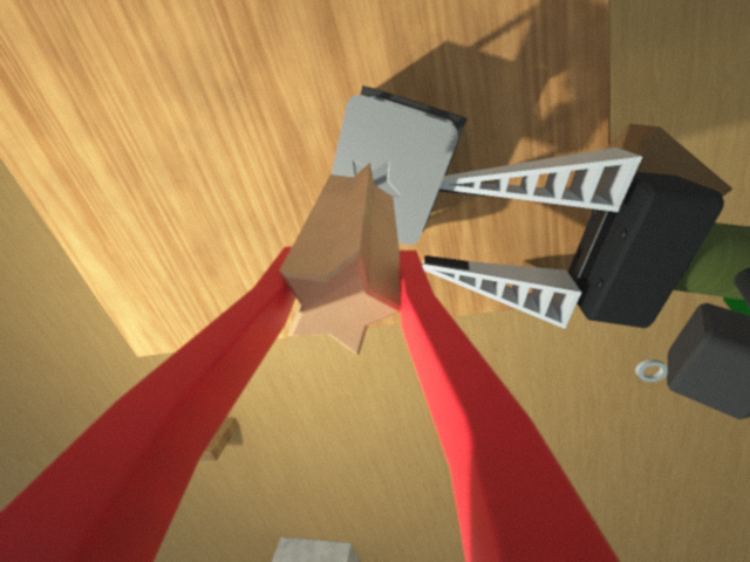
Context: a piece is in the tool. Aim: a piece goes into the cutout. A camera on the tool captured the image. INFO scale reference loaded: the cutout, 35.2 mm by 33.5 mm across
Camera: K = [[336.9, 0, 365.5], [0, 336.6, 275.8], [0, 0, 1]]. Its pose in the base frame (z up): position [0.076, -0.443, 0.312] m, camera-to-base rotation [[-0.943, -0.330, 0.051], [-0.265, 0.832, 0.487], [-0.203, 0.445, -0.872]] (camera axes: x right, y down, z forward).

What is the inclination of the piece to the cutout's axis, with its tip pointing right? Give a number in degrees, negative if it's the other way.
-10

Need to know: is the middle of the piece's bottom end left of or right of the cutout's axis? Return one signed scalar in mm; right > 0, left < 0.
1.0

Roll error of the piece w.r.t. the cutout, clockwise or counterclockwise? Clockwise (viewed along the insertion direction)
counterclockwise

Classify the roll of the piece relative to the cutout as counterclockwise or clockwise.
counterclockwise

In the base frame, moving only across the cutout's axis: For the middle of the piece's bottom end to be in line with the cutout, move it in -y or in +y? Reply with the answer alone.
+y

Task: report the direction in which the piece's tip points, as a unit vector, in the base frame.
[0.18, 0.00, -0.98]

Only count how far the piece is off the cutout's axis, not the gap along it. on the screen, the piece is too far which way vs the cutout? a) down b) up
b

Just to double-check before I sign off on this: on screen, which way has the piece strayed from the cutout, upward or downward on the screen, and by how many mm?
Upward, 4.5 mm

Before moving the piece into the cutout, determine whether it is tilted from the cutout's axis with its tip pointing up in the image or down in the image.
up

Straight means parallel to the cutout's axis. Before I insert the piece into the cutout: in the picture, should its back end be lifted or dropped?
Lifted

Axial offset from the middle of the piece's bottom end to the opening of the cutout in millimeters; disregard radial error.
Hard to tell at this size: roughly 22 to 45 mm. A closer look would help.

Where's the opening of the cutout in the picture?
(371, 186)

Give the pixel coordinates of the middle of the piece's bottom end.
(358, 194)

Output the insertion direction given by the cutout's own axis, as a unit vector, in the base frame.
[0.00, 0.00, -1.00]

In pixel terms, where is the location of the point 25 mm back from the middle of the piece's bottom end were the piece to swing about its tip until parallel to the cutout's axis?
(346, 207)

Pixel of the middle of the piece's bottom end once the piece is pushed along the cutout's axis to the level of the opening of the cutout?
(373, 179)

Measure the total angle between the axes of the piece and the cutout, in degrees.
10°
